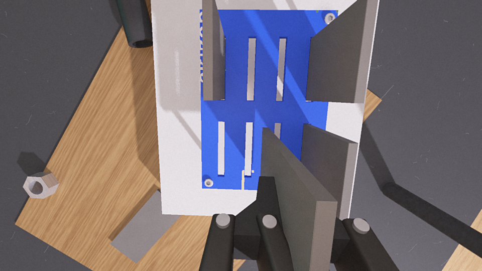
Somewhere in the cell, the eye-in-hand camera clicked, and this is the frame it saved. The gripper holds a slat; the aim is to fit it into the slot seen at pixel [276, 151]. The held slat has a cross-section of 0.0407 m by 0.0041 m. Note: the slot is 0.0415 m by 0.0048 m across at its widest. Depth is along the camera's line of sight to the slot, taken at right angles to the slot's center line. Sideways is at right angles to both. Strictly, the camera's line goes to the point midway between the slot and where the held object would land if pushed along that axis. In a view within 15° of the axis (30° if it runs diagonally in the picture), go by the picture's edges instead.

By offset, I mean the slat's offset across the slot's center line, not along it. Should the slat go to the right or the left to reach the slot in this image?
The right
